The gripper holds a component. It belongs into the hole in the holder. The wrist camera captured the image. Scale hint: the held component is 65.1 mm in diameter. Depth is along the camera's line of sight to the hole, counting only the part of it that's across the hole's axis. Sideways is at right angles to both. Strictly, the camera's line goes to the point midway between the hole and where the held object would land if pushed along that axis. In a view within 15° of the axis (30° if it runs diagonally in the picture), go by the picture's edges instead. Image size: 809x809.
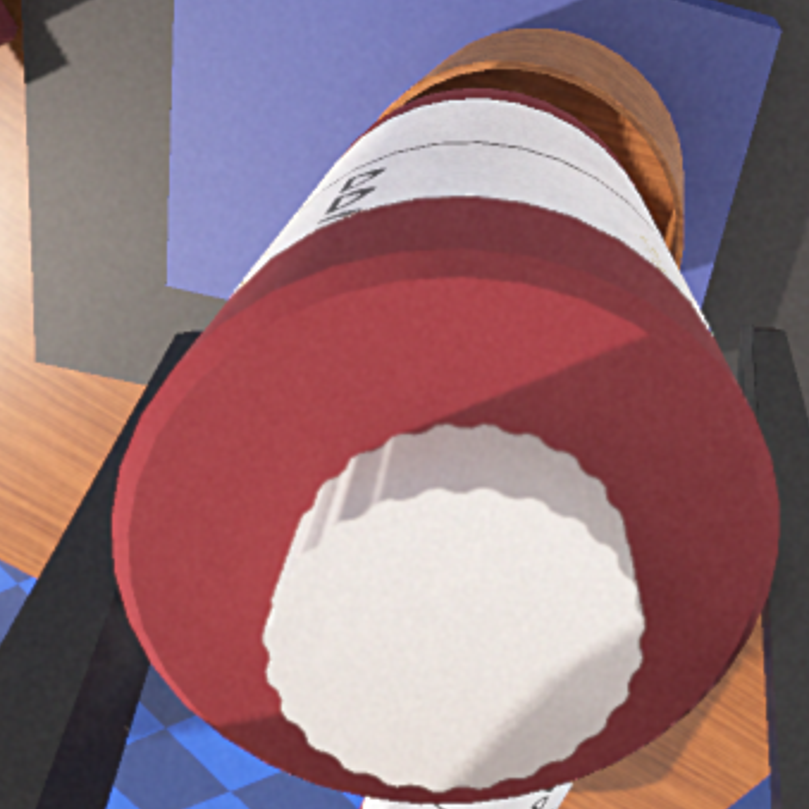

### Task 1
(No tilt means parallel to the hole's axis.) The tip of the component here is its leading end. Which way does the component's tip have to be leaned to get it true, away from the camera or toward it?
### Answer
Toward

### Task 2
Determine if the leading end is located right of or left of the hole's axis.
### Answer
left

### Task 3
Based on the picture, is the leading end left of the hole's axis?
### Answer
yes

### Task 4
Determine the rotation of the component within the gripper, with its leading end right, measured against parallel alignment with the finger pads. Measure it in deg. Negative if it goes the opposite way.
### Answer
-9

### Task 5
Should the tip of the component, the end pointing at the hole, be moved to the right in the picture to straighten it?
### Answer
Yes

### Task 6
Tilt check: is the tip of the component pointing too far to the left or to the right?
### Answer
left
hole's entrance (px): (516, 233)
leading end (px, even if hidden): (487, 252)
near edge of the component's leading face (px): (549, 114)
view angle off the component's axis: 16°
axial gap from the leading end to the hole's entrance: 11.9 mm
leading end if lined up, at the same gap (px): (508, 253)
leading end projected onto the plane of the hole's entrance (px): (497, 232)
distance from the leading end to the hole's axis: 4.2 mm
